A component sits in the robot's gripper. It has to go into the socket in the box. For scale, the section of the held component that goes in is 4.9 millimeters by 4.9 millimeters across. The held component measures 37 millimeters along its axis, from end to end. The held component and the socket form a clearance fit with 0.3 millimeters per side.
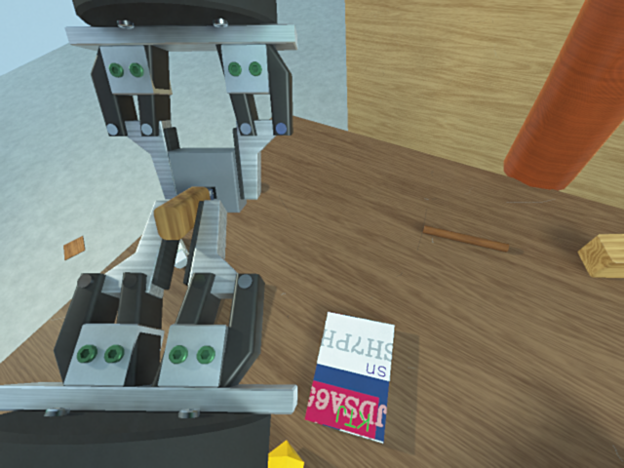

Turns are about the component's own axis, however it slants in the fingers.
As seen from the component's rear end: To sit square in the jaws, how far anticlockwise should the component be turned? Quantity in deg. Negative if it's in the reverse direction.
0
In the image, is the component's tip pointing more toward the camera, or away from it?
away
